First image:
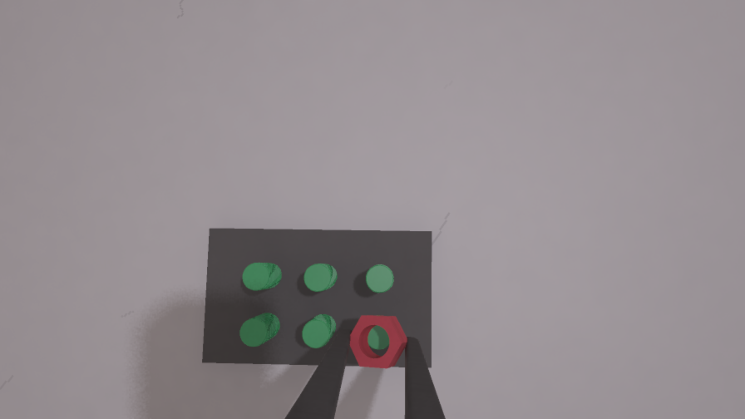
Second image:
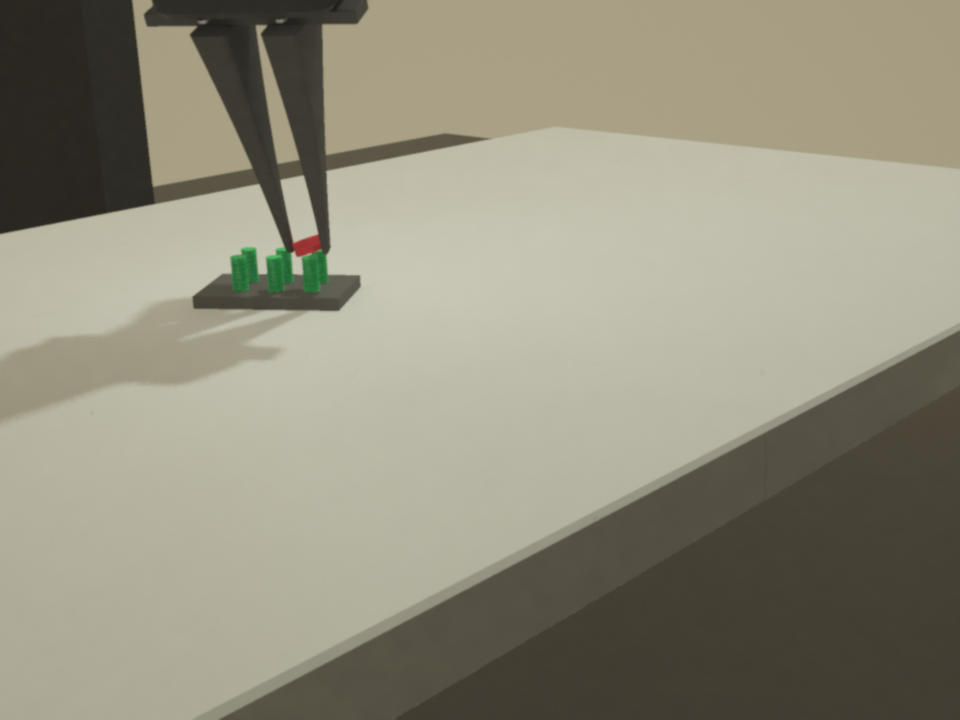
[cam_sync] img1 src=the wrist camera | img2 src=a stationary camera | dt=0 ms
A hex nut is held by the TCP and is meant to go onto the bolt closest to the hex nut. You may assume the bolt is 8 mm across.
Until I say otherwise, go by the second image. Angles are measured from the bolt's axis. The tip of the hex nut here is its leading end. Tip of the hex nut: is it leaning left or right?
Right.
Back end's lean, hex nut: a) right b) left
b
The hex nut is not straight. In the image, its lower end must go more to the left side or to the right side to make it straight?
left
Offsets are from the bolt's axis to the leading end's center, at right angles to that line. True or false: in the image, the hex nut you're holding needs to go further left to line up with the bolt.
True
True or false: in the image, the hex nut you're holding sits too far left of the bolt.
False
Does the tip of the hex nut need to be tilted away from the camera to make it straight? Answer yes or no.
yes
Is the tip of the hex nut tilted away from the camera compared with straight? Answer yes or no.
no
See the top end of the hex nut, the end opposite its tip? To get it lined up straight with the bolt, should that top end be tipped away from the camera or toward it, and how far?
Toward the camera, 10 degrees.
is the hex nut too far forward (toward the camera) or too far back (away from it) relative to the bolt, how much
too far forward, 1.1 mm
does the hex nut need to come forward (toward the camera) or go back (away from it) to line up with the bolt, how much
back, 1.1 mm
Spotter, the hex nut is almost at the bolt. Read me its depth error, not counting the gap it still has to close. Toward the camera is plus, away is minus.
+1.1 mm
